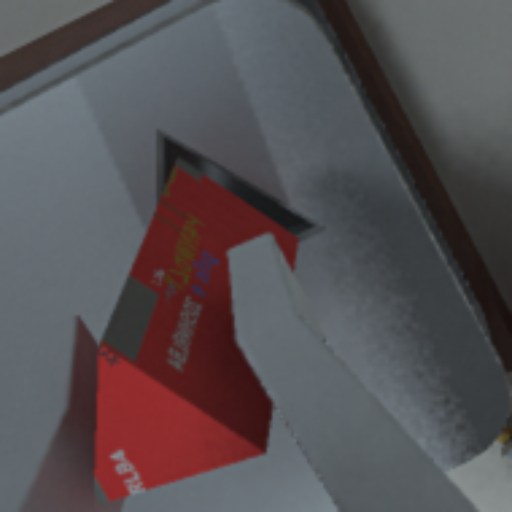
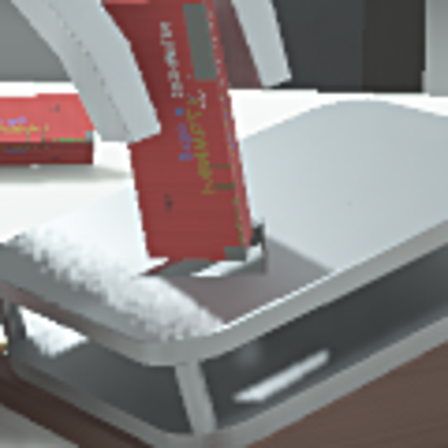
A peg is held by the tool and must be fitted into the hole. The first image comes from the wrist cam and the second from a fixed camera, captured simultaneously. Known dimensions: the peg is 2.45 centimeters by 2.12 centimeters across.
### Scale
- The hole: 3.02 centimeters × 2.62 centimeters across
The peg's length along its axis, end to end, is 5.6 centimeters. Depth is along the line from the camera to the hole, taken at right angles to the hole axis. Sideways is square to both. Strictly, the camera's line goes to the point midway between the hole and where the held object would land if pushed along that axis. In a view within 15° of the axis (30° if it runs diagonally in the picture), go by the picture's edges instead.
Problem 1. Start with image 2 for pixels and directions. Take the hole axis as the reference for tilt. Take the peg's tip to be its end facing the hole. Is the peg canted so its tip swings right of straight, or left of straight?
Left
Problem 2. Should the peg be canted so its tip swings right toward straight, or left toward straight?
Right
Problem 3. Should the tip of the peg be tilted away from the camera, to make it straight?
Yes
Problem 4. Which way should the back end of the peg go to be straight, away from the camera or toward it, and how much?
Toward the camera, 4 degrees.
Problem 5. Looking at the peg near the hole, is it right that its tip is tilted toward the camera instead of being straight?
Yes
